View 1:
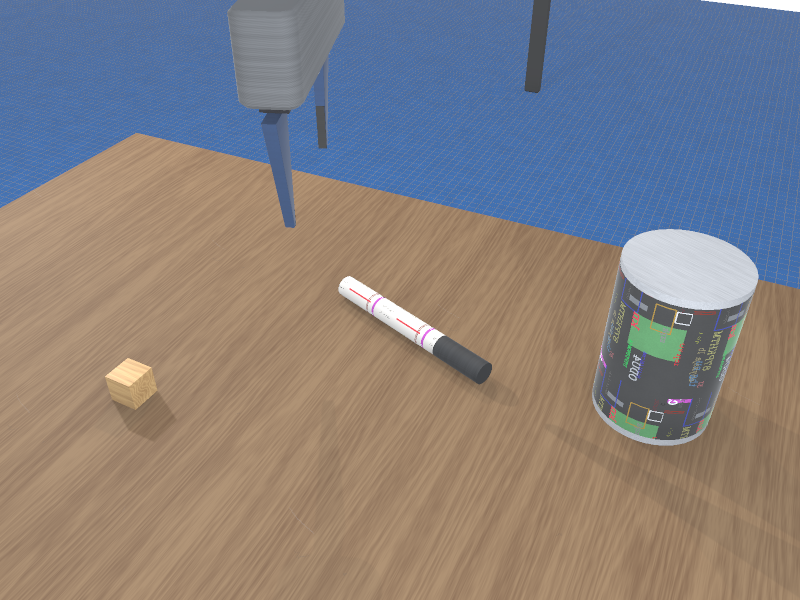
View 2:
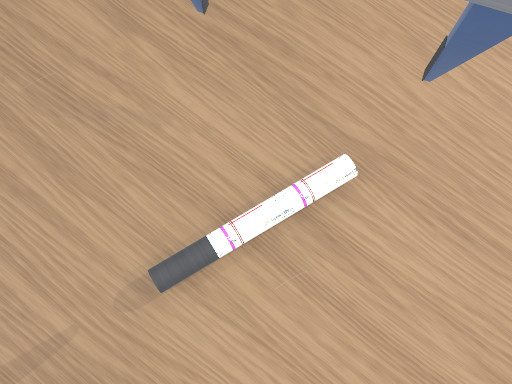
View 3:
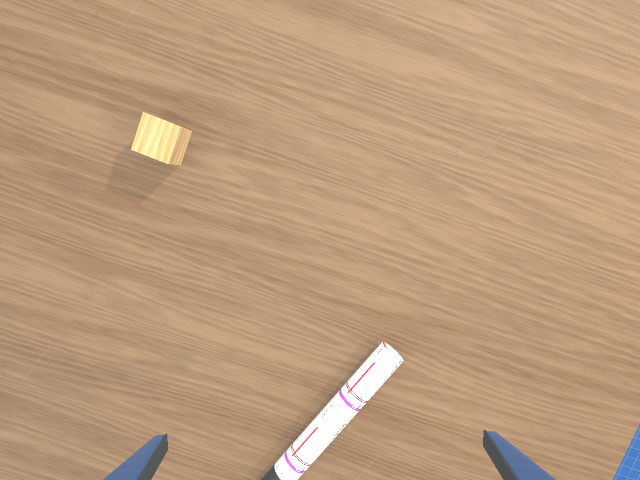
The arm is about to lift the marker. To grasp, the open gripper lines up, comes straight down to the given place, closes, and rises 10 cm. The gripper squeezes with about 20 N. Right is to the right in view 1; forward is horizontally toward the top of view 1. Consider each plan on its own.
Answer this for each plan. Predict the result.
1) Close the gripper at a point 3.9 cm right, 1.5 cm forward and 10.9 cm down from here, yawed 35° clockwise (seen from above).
It's held firmly, and lifts cleanly.
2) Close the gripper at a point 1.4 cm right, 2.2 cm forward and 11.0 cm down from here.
It slips out as the fingers close.
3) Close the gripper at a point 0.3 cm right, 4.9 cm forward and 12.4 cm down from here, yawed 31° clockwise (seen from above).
A finger hits the table on the way in.
